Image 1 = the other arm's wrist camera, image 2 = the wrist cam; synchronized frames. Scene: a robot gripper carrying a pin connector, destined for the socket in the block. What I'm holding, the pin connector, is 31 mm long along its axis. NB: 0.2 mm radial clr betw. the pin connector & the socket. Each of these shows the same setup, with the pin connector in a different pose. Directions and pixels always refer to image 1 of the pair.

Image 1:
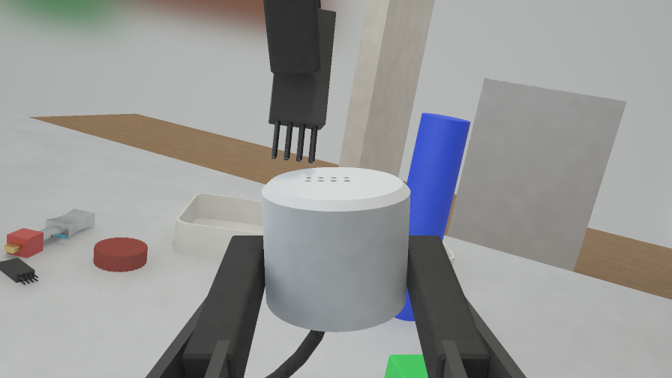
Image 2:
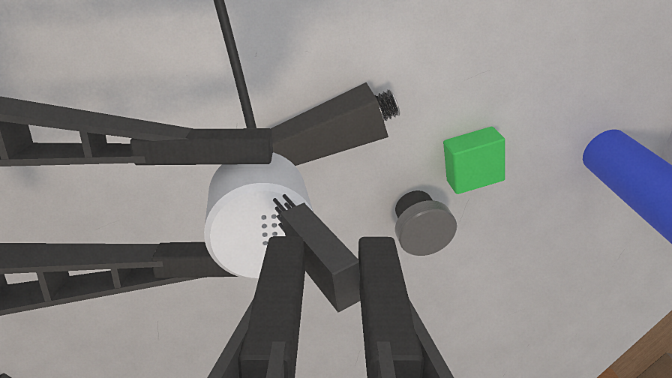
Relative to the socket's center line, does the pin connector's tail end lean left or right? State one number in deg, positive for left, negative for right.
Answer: -6
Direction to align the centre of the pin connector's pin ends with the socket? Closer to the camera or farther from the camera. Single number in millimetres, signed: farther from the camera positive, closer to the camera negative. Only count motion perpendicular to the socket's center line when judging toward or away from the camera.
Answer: -3.6
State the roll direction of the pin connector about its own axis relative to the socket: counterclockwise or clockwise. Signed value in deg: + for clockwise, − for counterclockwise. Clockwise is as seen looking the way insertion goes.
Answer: -10
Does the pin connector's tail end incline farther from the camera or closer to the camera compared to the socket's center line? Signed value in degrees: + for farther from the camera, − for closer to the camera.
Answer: 19

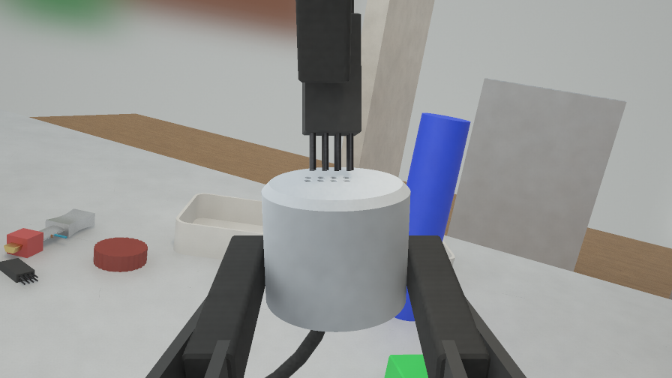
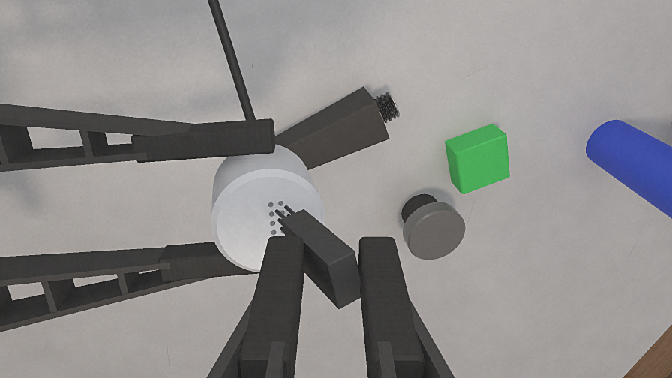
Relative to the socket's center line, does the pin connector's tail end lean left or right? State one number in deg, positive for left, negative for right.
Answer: 0
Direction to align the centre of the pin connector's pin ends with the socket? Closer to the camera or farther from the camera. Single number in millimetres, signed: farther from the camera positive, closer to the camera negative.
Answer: -1.7
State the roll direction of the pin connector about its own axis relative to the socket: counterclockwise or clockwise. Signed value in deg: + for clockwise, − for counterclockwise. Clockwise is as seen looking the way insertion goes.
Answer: -10
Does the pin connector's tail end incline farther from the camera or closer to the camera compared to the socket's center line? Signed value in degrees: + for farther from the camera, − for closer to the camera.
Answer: 16

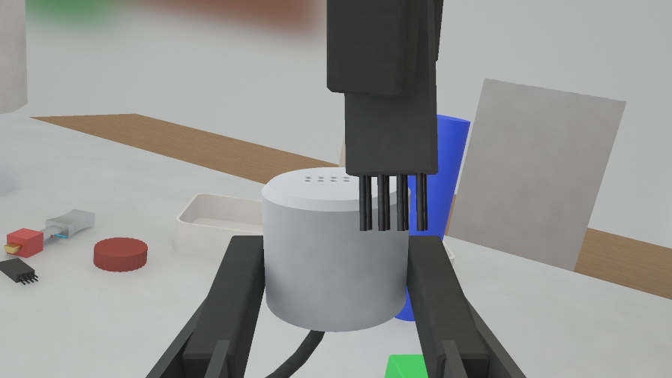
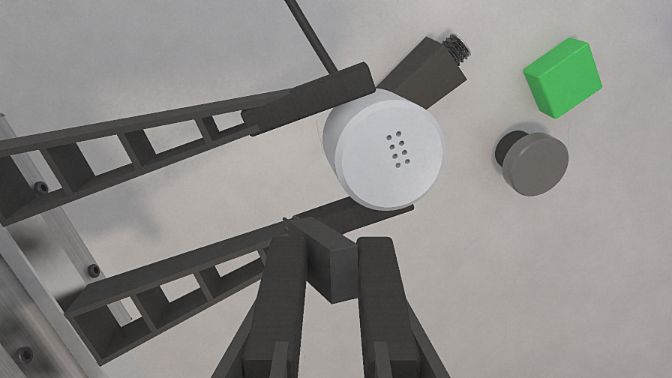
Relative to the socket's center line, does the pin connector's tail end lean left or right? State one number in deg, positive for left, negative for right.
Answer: 2
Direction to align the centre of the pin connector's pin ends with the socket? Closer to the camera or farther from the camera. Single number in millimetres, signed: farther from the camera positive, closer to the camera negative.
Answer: 32.4
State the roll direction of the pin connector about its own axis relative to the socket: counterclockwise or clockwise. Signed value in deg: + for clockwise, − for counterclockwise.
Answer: 20
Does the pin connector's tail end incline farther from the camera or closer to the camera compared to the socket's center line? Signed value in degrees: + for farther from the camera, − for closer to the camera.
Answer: 17

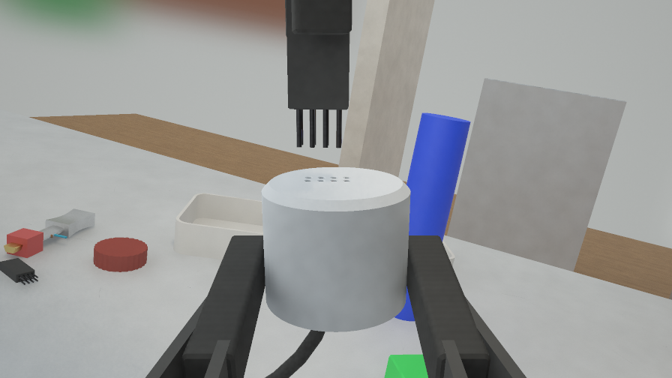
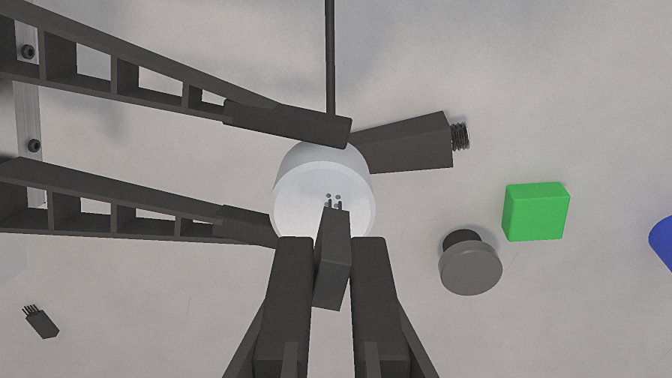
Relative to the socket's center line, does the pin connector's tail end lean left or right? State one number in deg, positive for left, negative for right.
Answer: 0
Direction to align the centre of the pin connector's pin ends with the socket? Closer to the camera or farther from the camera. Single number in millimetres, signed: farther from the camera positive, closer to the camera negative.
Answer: -0.1
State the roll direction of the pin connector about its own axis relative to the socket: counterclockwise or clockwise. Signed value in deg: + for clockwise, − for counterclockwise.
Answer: 3
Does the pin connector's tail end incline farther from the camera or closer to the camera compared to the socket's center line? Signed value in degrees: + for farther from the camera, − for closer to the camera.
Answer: 0

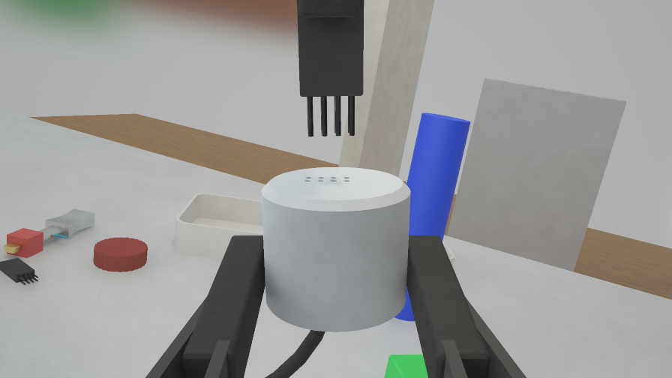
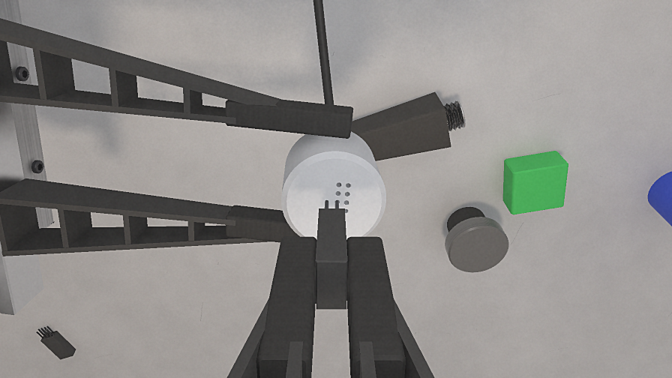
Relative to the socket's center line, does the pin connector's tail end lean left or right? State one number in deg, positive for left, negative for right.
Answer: 1
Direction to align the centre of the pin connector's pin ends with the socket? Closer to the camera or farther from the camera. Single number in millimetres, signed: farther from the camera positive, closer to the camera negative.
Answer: 3.3
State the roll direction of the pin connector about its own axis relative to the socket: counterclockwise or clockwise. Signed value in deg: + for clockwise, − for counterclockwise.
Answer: -5
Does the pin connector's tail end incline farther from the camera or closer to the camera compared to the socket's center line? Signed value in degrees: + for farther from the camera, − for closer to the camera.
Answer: -3
